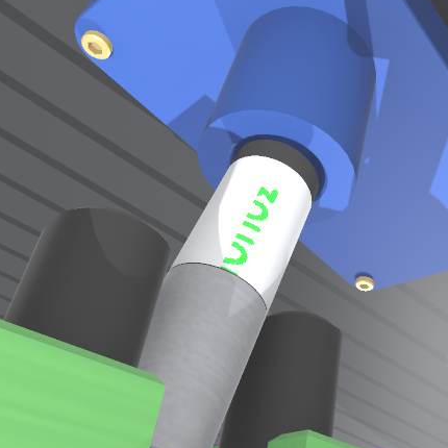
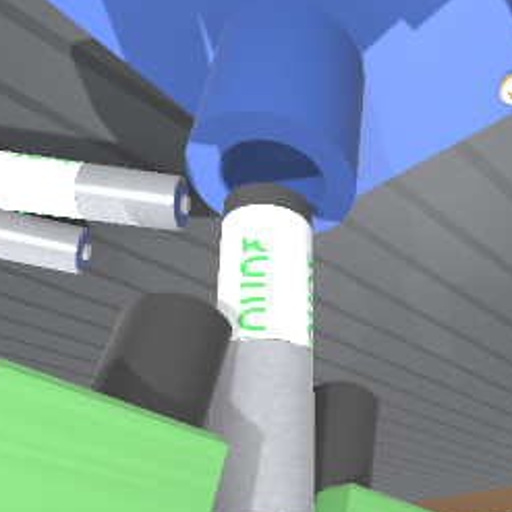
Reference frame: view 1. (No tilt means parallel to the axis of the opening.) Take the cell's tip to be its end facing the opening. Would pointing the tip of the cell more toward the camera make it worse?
No

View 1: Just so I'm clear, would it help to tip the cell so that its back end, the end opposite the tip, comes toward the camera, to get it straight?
No

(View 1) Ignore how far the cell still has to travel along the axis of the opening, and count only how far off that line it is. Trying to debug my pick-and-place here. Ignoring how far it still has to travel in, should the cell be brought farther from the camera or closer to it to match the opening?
Farther

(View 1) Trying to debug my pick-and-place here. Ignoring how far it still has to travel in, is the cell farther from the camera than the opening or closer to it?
Closer

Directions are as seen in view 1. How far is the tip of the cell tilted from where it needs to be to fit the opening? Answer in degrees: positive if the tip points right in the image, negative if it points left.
+7°

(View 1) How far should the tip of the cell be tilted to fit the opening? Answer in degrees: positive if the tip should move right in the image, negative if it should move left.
-7°
